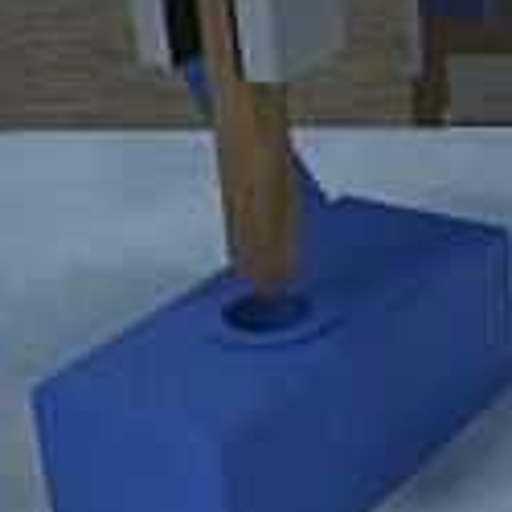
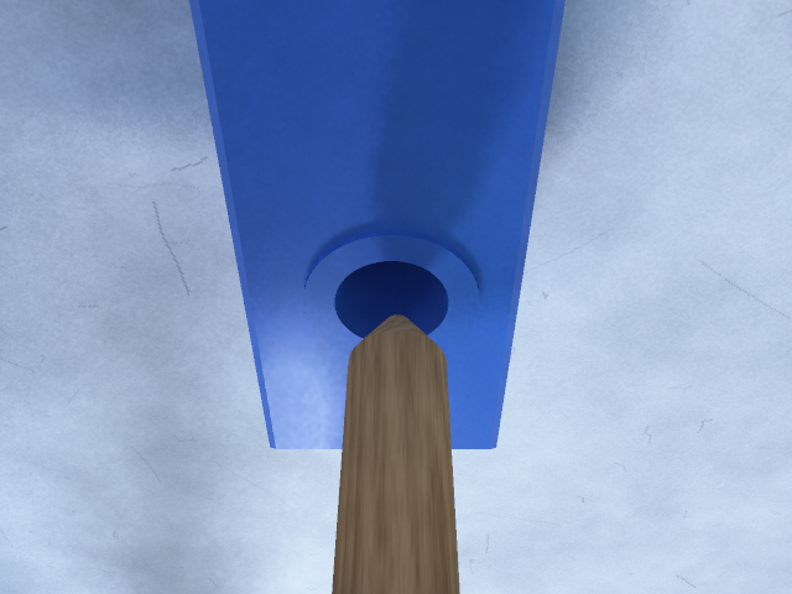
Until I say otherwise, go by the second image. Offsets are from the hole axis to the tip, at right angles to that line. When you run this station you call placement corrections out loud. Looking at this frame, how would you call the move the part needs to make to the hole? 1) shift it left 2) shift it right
1

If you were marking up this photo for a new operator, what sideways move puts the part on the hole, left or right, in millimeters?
Left, 1 mm

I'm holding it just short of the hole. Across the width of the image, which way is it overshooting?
To the right.
